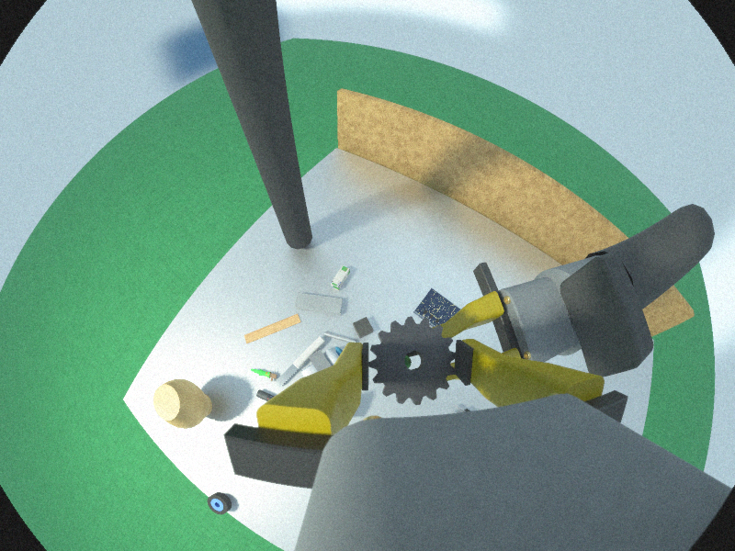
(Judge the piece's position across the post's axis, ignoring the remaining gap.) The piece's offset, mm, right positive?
2.9 mm
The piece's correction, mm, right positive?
-2.9 mm
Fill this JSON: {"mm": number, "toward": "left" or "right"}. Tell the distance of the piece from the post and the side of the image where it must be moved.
{"mm": 2.9, "toward": "left"}
